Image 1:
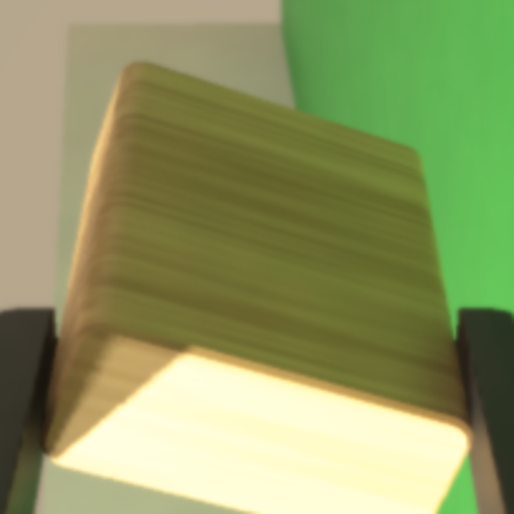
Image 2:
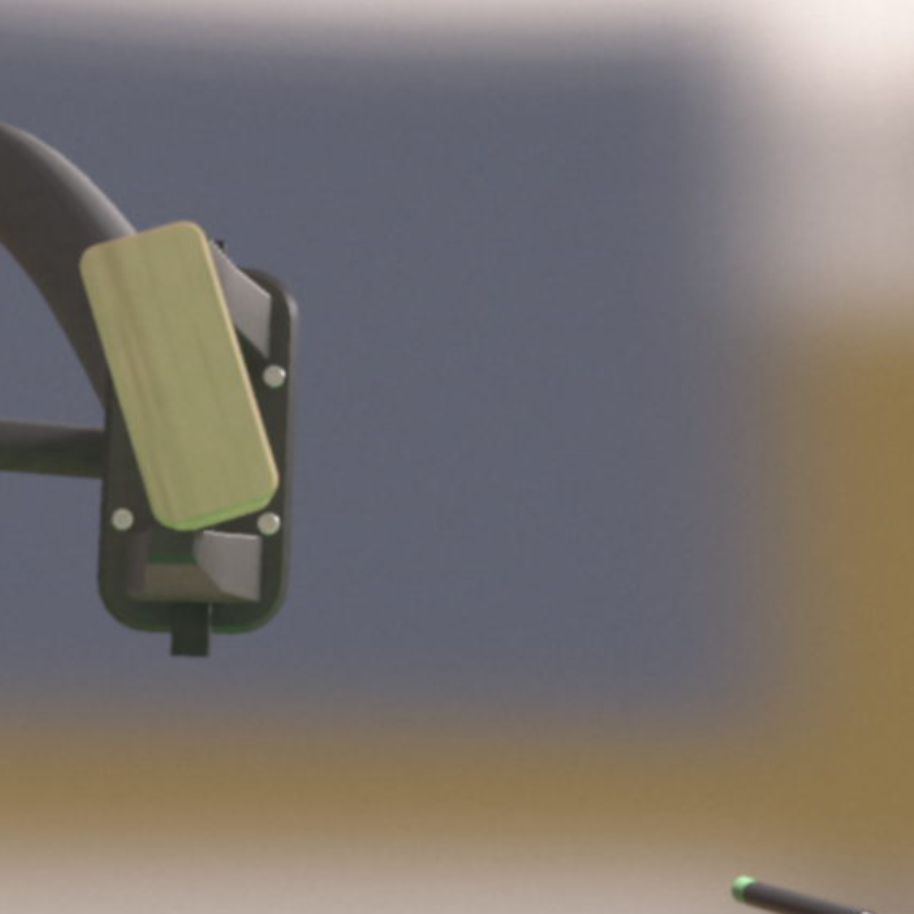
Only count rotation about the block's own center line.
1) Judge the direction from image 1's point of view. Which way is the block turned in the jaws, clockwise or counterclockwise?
clockwise
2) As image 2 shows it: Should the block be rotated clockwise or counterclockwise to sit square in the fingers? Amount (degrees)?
18.9° clockwise
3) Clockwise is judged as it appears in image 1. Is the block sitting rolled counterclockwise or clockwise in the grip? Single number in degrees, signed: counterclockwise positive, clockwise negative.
-18.9
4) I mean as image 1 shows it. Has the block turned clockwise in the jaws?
yes
